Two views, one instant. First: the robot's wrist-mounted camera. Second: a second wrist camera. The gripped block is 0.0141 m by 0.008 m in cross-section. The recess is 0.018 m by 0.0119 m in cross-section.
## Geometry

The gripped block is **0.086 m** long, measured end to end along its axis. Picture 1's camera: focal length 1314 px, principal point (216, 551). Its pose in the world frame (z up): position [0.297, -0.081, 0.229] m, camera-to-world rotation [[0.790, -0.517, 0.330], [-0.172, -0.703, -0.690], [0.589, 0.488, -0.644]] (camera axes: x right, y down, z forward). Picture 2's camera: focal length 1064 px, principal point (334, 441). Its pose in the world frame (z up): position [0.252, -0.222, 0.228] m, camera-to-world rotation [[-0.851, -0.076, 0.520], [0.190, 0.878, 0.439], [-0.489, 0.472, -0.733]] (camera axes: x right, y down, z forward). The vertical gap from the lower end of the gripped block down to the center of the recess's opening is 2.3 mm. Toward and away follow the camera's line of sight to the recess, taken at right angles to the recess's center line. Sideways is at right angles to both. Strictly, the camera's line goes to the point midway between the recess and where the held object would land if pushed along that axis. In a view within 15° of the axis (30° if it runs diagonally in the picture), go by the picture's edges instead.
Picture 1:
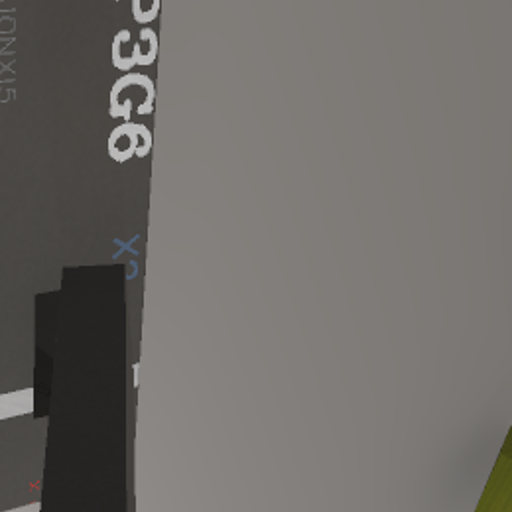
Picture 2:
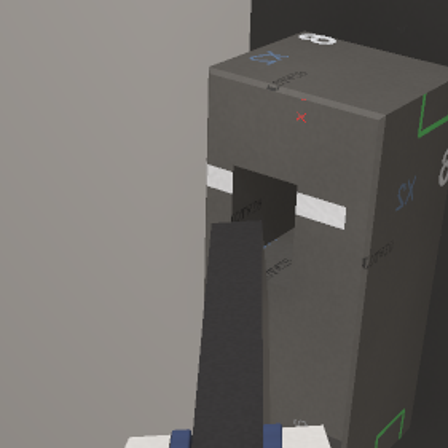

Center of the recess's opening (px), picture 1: (73, 350)
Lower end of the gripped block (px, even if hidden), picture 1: (98, 314)
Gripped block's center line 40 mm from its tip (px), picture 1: (93, 473)
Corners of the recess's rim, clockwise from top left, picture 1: (34, 294), (113, 279), (107, 401), (33, 419)
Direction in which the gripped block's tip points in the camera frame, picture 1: [-0.06, -0.57, 0.82]
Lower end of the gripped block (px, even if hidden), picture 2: (240, 260)
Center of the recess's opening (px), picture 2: (262, 228)
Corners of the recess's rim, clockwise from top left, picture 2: (233, 165), (297, 185), (290, 289), (229, 268)
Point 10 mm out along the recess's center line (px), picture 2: (227, 249)
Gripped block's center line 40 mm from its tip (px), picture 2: (236, 391)
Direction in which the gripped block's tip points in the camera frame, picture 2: [-0.06, -0.57, 0.82]
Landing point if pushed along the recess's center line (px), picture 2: (248, 256)
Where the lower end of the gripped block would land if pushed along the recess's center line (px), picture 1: (89, 307)
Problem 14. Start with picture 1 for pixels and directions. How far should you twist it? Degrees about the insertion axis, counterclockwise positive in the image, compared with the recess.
-7
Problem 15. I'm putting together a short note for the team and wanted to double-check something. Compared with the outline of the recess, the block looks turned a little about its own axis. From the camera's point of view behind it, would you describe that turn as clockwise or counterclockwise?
Counterclockwise
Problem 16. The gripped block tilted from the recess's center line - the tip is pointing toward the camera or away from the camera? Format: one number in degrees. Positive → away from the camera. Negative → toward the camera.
25
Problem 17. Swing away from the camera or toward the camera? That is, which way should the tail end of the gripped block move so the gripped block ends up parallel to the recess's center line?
Away
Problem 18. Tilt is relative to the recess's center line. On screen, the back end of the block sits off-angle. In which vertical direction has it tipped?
Down
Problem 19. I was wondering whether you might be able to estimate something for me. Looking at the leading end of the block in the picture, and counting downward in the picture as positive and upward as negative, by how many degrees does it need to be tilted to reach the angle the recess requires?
+21°
